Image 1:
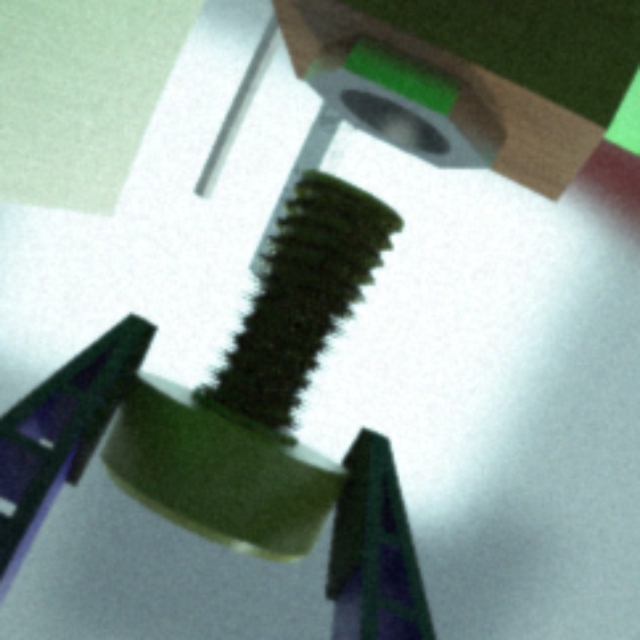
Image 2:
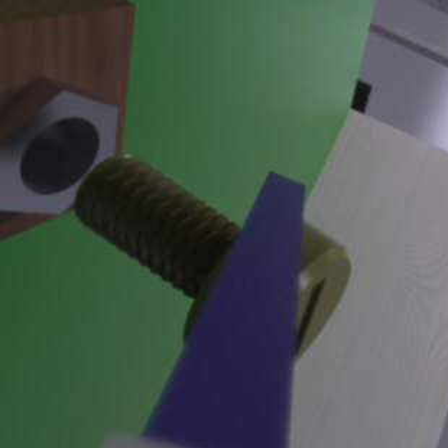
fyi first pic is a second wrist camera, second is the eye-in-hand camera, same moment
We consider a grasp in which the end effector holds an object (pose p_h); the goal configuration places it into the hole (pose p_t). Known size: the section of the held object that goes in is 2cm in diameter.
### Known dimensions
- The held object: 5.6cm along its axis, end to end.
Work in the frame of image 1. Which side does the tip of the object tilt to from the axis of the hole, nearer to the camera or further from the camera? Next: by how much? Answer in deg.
Further, 1°
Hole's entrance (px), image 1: [394, 122]
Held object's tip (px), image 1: [354, 196]
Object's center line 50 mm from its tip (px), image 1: [217, 476]
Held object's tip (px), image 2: [108, 188]
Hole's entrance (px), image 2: [61, 156]
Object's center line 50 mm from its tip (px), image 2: [281, 307]
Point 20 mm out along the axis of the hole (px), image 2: [128, 201]
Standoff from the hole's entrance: 14.1 mm
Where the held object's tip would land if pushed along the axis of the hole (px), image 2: [61, 157]
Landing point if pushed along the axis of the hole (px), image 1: [394, 122]
